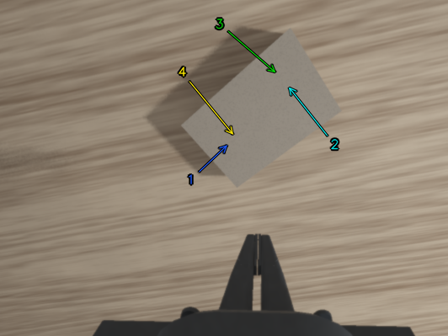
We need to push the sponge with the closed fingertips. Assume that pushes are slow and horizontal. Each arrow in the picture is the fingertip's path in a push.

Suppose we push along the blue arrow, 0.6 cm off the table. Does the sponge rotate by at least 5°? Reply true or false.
false
